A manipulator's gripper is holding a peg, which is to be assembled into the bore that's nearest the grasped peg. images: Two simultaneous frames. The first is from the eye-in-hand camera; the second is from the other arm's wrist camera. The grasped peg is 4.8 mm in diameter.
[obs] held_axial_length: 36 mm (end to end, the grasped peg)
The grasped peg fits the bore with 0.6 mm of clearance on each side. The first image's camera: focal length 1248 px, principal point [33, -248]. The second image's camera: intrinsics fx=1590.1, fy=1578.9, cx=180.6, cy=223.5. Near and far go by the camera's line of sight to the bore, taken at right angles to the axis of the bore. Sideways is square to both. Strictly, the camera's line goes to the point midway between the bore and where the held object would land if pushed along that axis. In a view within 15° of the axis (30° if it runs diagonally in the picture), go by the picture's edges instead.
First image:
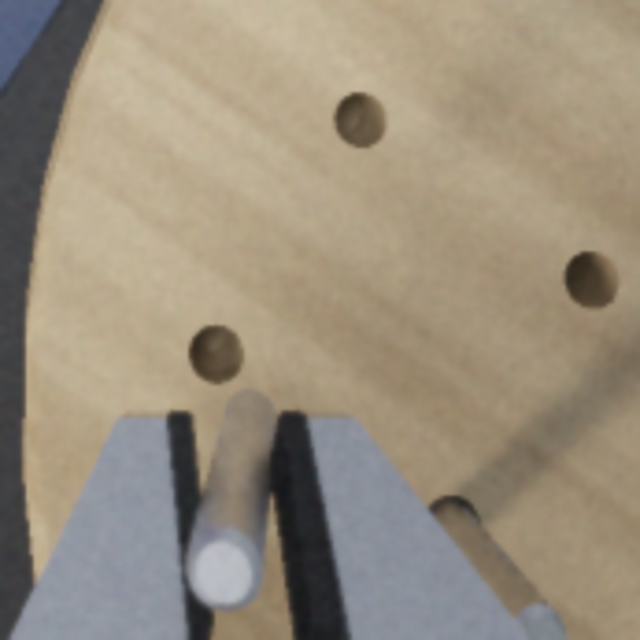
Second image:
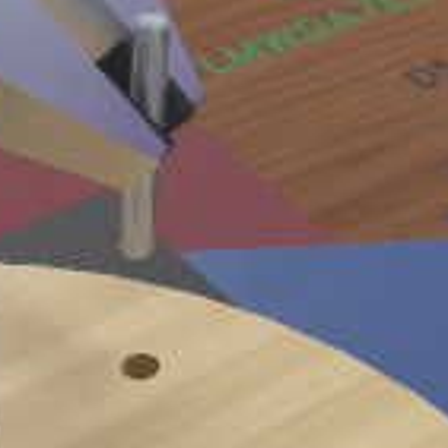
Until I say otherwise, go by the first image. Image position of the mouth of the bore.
[216, 354]
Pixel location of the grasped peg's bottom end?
[251, 416]
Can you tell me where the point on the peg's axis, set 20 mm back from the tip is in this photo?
[238, 490]
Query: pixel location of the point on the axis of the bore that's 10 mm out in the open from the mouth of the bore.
[231, 382]
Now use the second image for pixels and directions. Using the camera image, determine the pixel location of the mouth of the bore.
[140, 366]
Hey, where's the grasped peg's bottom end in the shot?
[136, 253]
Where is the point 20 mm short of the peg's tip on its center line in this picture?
[145, 125]
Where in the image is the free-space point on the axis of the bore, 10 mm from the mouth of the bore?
[136, 316]
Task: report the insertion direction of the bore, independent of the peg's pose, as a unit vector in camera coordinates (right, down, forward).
[0.03, 0.79, 0.61]
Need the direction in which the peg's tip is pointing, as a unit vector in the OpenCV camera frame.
[-0.08, 0.89, 0.45]
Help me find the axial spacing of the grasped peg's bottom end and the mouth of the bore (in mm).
22.2
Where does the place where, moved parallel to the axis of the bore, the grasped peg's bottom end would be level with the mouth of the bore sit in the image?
[143, 367]
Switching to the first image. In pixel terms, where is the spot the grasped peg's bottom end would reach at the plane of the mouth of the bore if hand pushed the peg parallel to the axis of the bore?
[215, 349]
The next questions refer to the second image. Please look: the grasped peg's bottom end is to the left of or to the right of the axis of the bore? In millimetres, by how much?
0.5 mm right
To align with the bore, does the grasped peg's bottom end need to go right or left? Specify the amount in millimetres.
0.5 mm left
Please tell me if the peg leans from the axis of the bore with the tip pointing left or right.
left
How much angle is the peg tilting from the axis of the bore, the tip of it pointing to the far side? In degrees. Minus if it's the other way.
-10
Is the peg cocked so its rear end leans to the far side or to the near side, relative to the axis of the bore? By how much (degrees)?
10° to the far side
